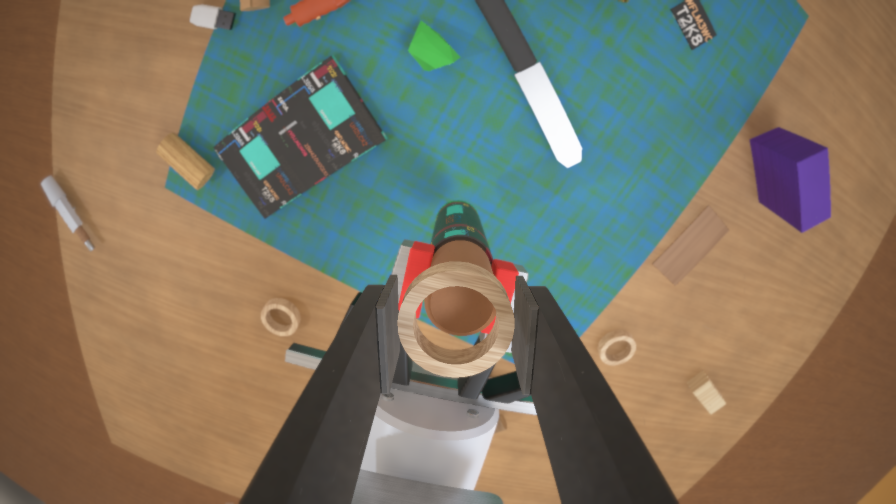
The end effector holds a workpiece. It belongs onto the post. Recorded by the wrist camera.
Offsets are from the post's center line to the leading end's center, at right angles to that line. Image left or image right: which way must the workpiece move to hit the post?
Image right

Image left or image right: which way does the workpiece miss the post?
Image left

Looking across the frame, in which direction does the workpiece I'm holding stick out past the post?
To the left.

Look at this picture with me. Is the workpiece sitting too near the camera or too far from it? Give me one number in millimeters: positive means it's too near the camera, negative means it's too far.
-1.4 mm

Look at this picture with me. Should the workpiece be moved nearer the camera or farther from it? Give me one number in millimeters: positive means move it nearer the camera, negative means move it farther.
+1.4 mm

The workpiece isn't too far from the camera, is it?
Yes, it is.
